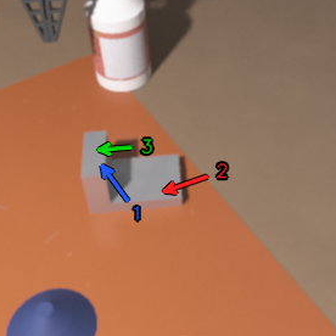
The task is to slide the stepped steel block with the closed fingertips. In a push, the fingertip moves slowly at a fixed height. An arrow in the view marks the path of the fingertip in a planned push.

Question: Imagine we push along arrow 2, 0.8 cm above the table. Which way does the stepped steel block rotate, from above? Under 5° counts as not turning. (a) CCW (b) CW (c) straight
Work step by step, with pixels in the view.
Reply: The push goes from (206, 176) to (165, 191).
In the view, it goes mostly left.
The center of mass is at (119, 176). Projected to the push's height, it's at (120, 182).
The push's line passes below the center of mass.
Pushing left, below the center of mass, turns it clockwise.
Answer: b
